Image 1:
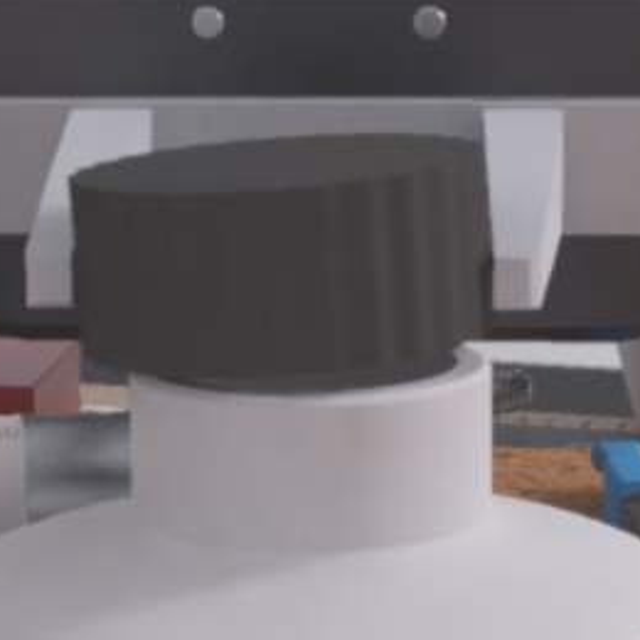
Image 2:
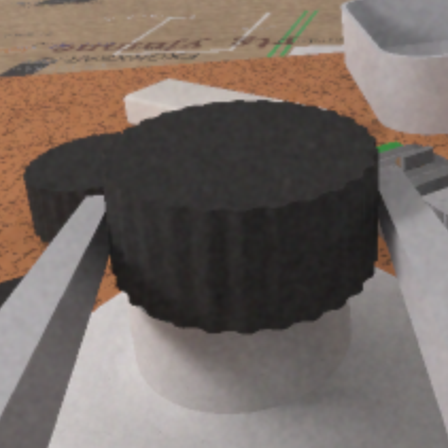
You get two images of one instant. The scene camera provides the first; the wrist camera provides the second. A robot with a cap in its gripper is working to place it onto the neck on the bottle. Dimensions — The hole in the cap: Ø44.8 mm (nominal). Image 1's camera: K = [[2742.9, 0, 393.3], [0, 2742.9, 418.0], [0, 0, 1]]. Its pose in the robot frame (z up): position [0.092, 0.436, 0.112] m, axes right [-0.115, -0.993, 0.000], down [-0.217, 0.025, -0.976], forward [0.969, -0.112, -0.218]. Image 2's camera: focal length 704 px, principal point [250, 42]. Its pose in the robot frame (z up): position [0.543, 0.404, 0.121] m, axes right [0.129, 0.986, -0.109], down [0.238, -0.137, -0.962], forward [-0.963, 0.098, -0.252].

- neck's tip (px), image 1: [310, 360]
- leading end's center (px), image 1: [290, 335]
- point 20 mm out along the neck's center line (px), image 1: [309, 197]
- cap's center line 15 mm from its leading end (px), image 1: [280, 214]
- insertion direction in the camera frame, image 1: [0.00, 0.98, 0.22]
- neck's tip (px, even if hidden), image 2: [233, 252]
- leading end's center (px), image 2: [244, 248]
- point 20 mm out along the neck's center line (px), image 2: [221, 159]
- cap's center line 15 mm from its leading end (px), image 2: [241, 177]
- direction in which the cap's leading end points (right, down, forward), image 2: [0.04, 0.97, 0.25]
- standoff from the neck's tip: 2.5 mm
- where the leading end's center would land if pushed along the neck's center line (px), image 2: [246, 260]
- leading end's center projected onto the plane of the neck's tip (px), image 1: [290, 355]
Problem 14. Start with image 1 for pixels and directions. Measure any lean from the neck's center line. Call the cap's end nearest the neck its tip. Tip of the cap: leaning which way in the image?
Right
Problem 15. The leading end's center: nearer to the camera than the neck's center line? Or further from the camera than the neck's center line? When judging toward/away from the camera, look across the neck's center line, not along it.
further
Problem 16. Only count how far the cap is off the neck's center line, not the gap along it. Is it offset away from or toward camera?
Away
